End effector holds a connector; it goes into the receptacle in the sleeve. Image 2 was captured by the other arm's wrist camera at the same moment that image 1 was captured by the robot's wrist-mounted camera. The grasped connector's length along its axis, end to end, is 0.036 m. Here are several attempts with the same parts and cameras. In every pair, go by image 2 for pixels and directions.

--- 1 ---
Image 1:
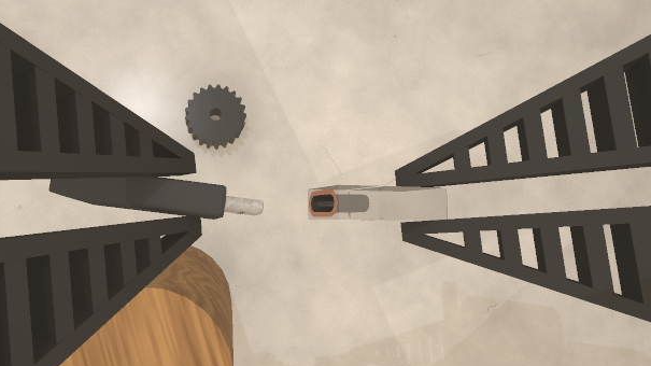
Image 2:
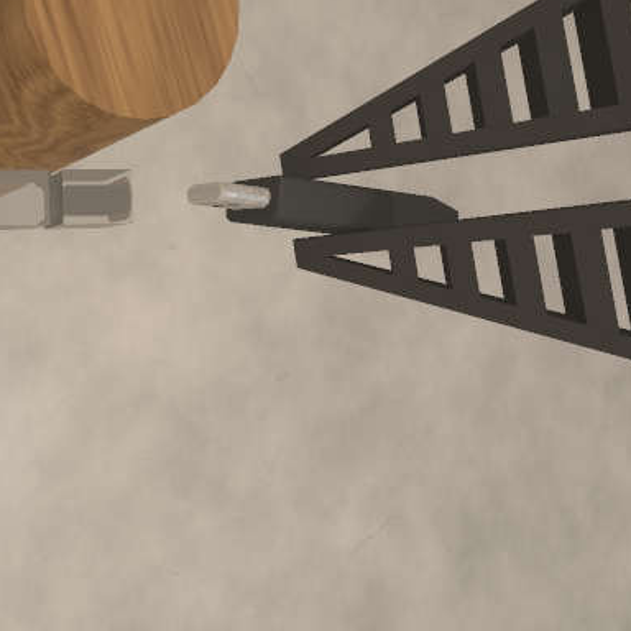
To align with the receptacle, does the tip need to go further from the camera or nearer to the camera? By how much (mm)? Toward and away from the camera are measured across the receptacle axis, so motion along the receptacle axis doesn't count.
nearer, 2 mm
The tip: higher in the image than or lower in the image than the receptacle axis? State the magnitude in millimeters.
higher, 1 mm
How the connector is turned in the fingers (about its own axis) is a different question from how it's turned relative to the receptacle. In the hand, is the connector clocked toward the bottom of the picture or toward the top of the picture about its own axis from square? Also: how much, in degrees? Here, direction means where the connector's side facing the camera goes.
down, 3°
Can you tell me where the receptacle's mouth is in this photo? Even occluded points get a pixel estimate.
(117,200)
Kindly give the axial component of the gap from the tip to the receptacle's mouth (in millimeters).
12 mm

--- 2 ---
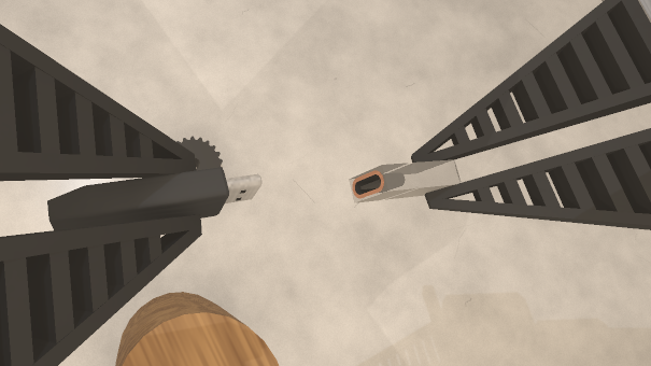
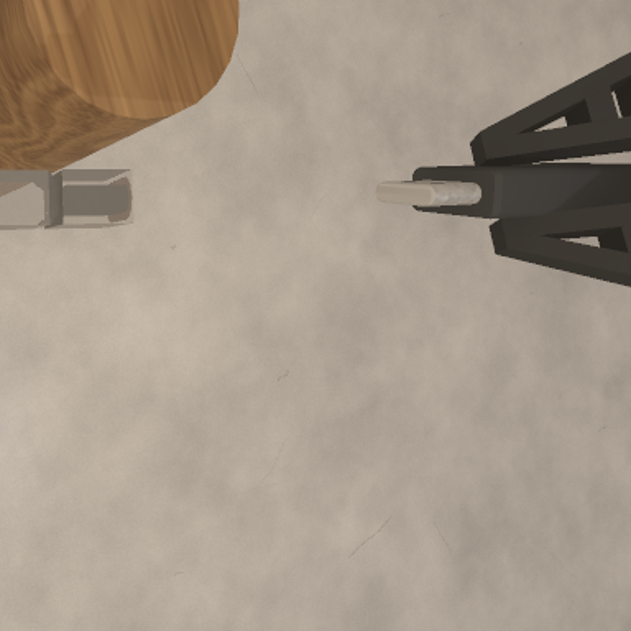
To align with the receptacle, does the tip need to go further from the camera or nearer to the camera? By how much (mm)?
further, 7 mm
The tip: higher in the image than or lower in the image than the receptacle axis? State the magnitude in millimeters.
0 mm
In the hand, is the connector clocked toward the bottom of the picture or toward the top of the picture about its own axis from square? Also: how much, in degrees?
down, 20°
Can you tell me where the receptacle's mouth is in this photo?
(117,200)
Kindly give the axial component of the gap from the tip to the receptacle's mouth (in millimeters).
32 mm

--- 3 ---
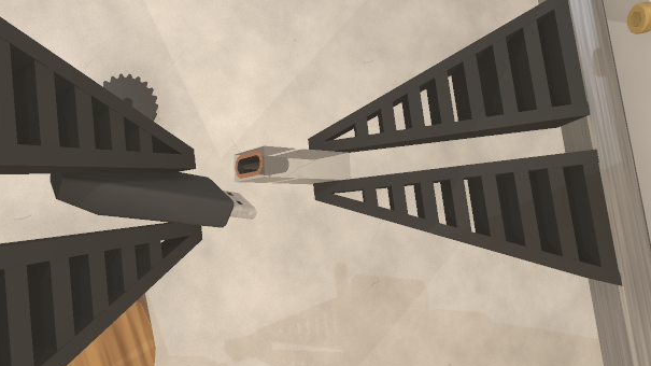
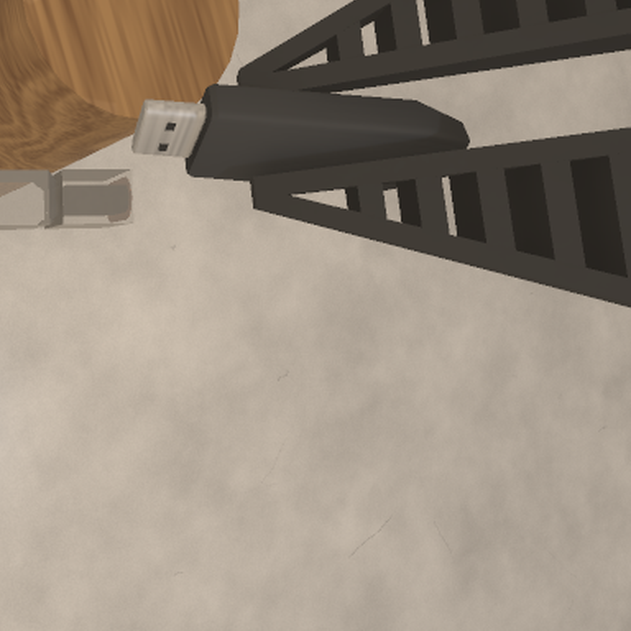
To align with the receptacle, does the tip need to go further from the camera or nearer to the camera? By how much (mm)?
further, 1 mm
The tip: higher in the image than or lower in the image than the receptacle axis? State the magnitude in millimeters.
higher, 9 mm
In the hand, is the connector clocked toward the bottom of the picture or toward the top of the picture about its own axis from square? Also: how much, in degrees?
up, 32°
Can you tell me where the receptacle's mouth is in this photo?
(117,200)
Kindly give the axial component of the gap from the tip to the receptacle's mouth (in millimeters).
2 mm

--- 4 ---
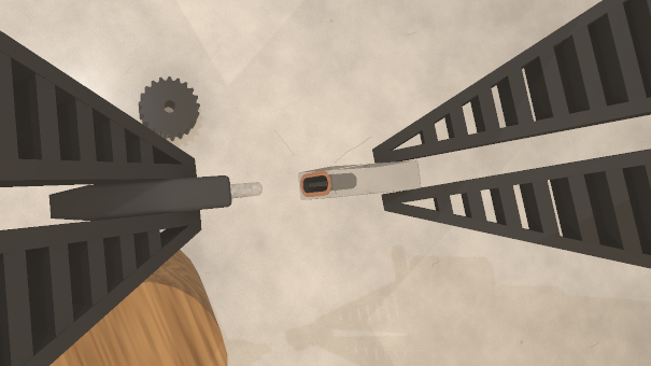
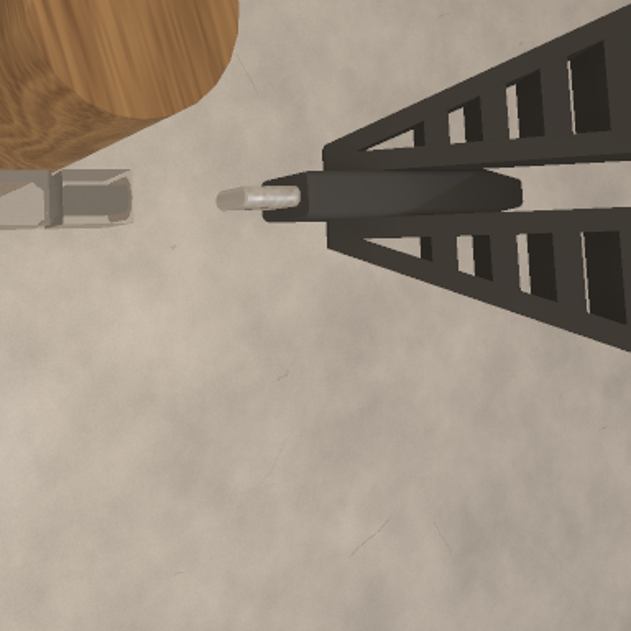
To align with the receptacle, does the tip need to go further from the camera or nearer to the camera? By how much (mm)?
0 mm
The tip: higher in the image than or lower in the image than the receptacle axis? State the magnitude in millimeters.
0 mm
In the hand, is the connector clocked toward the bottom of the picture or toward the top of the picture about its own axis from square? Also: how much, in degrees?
0°
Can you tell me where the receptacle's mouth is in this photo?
(117,200)
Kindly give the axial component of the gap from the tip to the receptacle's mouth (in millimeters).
14 mm

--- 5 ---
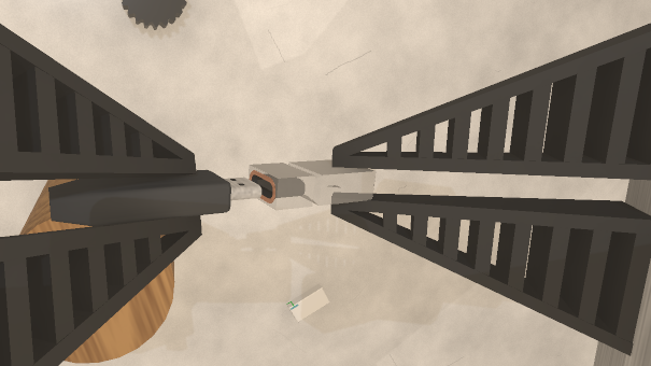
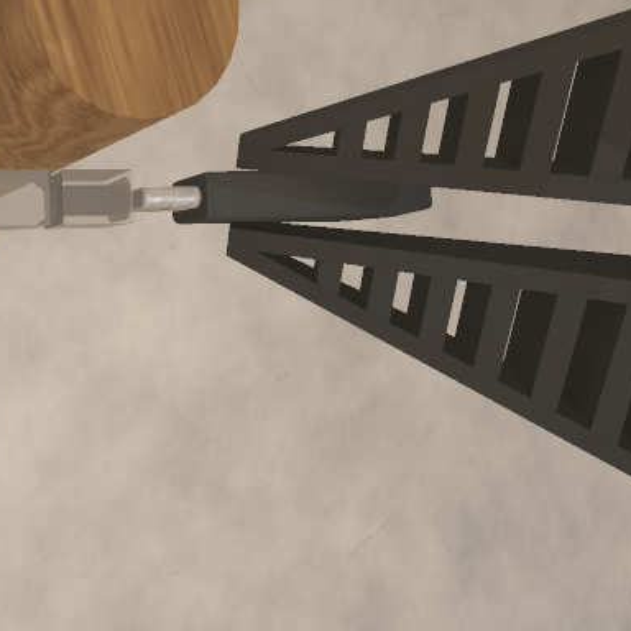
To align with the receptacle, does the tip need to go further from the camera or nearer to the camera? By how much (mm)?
0 mm
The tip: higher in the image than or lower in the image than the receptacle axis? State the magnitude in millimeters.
0 mm
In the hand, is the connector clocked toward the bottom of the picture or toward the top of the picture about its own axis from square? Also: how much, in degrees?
up, 19°
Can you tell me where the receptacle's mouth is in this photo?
(117,200)
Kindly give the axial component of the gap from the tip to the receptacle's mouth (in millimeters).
2 mm

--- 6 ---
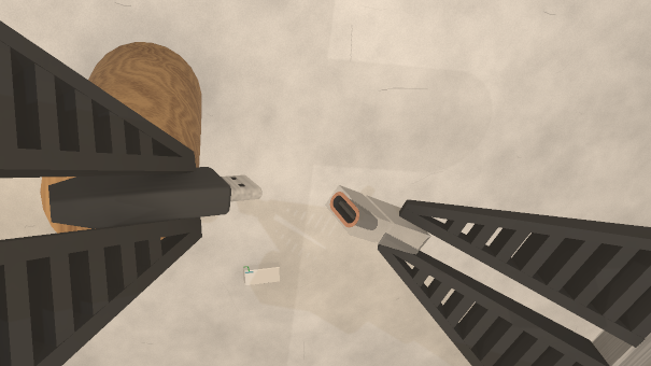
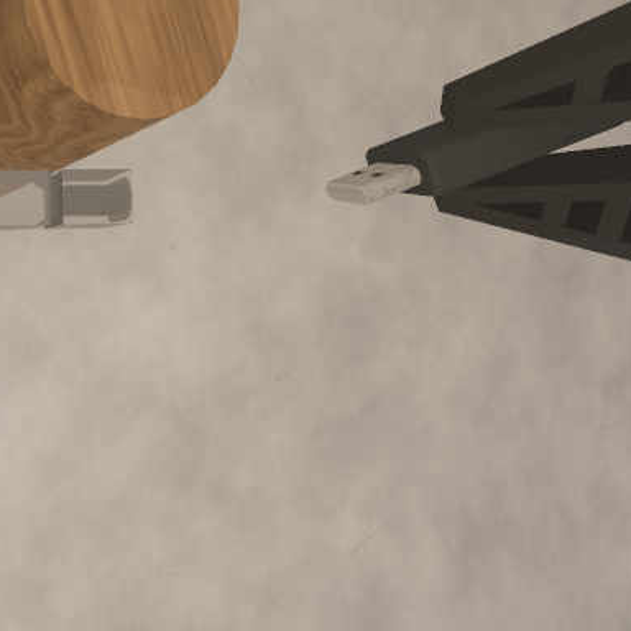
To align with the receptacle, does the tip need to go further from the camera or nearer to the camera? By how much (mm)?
further, 4 mm
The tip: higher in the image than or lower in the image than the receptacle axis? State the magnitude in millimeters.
0 mm
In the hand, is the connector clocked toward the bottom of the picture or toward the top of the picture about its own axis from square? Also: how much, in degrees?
up, 26°
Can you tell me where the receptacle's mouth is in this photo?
(117,200)
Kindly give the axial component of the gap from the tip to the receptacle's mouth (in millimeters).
27 mm
